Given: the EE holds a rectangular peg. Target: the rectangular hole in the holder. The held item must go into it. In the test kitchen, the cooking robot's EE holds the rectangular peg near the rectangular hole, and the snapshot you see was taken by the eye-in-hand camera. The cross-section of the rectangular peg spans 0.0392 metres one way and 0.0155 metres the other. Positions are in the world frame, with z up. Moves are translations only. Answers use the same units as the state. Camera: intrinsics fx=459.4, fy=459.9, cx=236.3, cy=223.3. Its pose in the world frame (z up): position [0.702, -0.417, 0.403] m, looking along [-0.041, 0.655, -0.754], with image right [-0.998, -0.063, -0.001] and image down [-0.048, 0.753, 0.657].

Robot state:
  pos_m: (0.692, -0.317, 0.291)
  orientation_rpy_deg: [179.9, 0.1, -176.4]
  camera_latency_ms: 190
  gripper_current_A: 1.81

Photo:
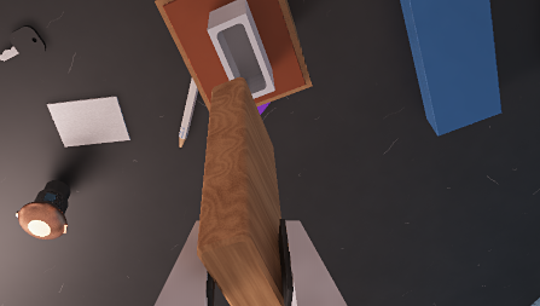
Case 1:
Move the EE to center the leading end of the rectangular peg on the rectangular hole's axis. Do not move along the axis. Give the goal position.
(0.692, -0.317, 0.291)
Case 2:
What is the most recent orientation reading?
[179.9, 0.1, -176.4]
